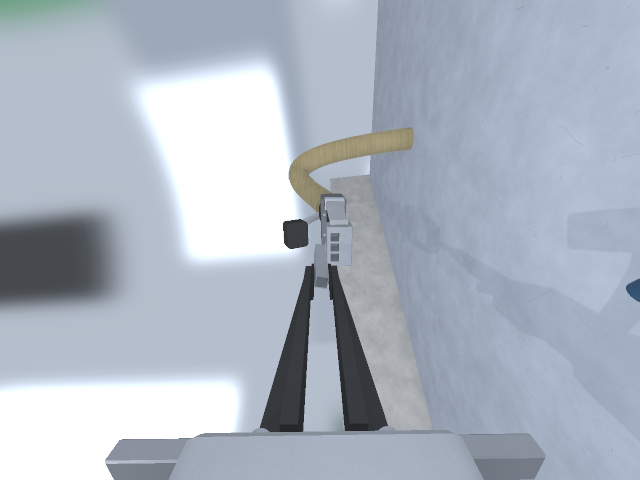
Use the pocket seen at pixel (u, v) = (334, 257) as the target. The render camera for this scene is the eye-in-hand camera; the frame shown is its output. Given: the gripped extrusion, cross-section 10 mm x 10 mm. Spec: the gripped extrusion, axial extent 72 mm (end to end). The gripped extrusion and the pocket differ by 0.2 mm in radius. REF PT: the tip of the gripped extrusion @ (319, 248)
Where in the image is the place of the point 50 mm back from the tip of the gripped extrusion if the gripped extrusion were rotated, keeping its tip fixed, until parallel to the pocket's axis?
(320, 270)
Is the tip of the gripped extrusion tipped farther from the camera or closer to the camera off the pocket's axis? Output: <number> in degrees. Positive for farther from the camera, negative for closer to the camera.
+1
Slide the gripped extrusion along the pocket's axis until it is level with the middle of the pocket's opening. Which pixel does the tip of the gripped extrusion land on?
(319, 239)
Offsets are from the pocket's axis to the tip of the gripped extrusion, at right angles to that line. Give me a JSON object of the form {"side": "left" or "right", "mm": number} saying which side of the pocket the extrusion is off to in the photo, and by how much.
{"side": "left", "mm": 16}
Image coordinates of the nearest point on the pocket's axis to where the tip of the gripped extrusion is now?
(336, 268)
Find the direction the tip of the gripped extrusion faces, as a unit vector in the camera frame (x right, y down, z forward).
[-0.02, -0.31, 0.95]
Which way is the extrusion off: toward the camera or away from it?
Toward the camera, 25 mm.
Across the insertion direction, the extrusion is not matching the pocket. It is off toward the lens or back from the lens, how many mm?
Toward the lens, 25 mm.
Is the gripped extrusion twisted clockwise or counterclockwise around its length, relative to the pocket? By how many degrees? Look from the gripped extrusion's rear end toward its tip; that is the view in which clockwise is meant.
Hard to tell from this view: somewhere between 31° clockwise and 0°. I'd look again from closer, or from another side.
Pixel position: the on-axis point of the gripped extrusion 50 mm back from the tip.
(320, 269)
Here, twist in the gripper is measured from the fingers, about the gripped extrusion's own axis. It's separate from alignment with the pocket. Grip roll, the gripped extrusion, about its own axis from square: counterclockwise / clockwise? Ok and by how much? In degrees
Can't tell exactly from this view: somewhere between 21° clockwise and 10° counterclockwise. I'd look again from closer, or from another side.
